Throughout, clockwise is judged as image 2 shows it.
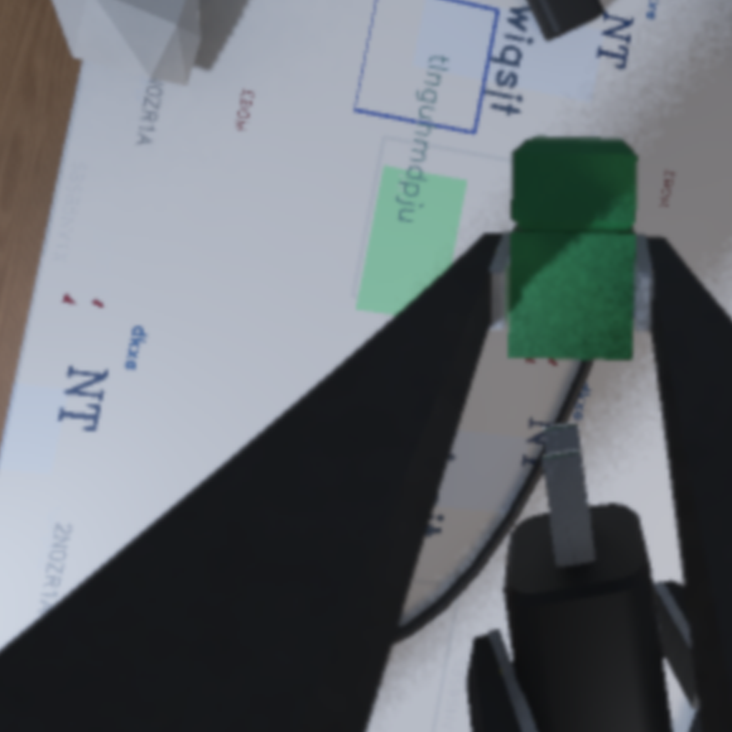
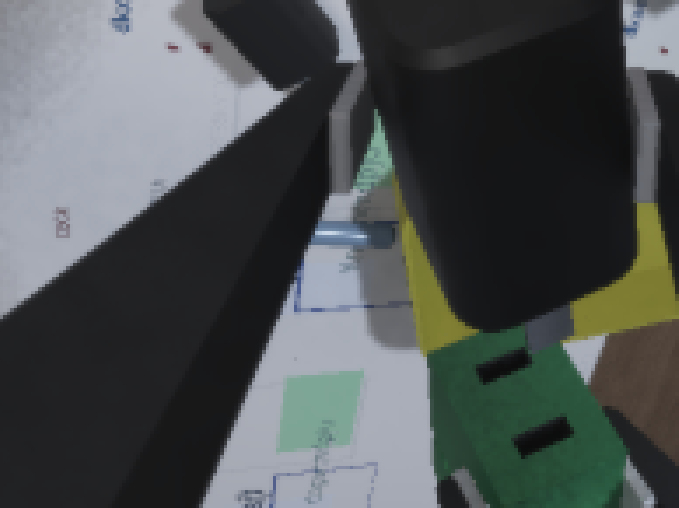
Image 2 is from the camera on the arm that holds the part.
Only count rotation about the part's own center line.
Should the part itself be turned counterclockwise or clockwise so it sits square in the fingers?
Clockwise
